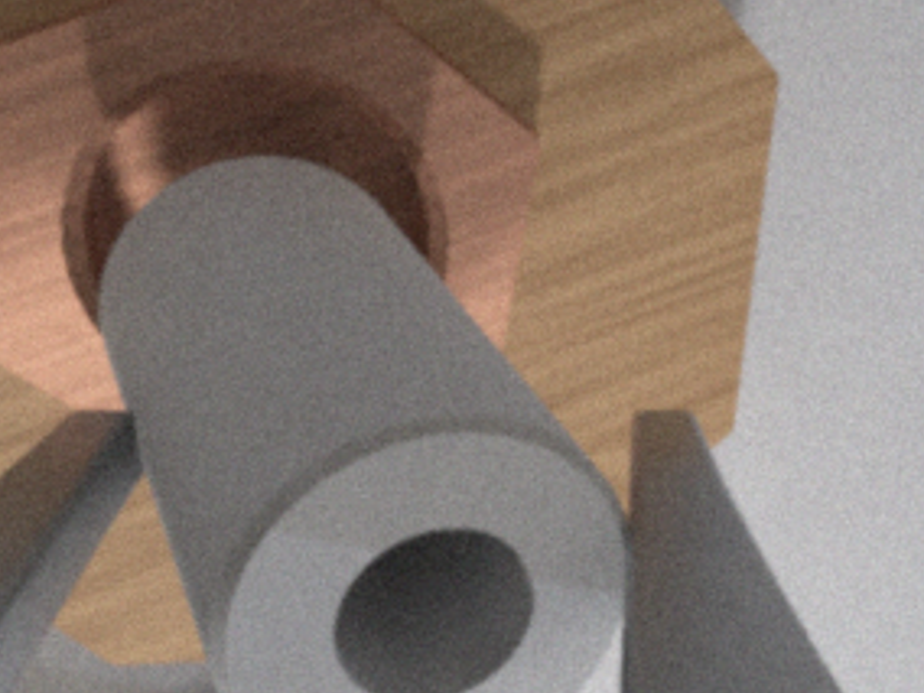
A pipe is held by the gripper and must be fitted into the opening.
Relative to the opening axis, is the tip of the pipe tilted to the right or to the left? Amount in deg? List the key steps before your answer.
Tip at (262, 307)
50 mm back along its center line: (394, 542)
If it were straight, that would be at (251, 562)
The difference has a component of 141.3 px to the right
At about 12.83 px/mm, that's 141.3 / 12.83 = 11.0 mm
Its rear end leans asin(11.0 / 50) = 13° that way, so its tip points to the left
So: 13° left
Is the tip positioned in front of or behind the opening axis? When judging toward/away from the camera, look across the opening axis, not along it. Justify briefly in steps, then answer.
Tip at (262, 307), opening at (260, 246)
Gap along the axis ≈ 7.4 mm
Pushed straight in, it lands at (263, 280)
Its miss has a component of 34.2 px away from the viewer
Scale that way ≈ 8.48 px/mm
Offset = 34.2 / 8.48 = 4.0 mm
So: behind
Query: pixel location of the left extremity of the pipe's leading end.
(98, 309)
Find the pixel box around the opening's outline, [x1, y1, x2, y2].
[81, 78, 431, 396]
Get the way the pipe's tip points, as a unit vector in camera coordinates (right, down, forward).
[-0.42, -0.47, 0.78]
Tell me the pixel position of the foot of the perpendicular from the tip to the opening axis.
(259, 272)
